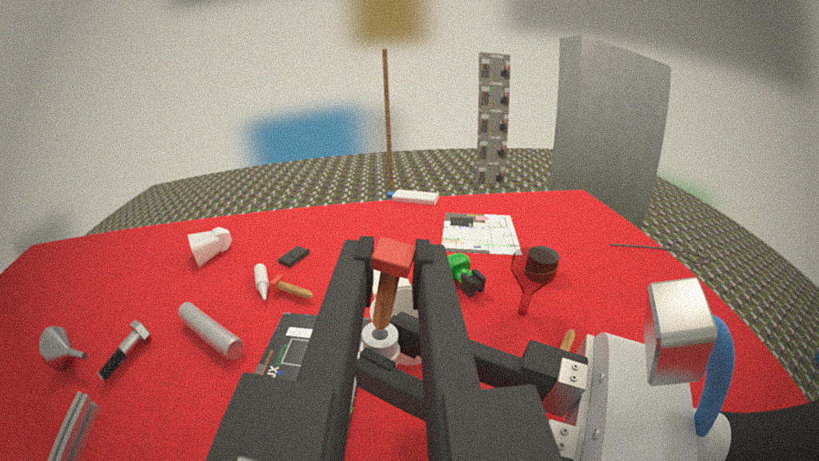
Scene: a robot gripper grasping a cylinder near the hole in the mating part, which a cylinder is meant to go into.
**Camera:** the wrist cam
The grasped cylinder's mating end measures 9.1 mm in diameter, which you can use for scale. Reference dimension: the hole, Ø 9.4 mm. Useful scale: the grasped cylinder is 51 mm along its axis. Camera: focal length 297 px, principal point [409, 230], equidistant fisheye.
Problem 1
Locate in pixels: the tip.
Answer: [379, 328]

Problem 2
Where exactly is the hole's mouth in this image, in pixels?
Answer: [380, 333]

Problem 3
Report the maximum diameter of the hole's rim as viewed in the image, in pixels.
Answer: 17 px

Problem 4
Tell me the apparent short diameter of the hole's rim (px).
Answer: 13 px

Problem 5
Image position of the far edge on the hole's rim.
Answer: [380, 327]

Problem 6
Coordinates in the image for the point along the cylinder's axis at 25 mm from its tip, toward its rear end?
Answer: [386, 295]

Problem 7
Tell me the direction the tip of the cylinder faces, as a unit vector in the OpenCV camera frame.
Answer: [-0.19, 0.84, 0.52]

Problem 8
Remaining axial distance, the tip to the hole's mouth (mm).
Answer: 7 mm

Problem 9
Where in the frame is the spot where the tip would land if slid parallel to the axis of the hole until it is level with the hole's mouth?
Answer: [379, 336]

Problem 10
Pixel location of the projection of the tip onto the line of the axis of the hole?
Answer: [380, 325]

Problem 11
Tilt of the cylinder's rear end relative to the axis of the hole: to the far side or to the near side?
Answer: Near side

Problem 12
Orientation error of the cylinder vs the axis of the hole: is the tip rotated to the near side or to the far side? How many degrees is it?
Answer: Far side, 3°

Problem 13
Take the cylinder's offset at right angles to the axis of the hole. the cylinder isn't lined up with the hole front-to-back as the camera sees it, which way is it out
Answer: forward, toward the camera

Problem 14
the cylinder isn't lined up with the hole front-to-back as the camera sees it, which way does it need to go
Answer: back, away from the camera
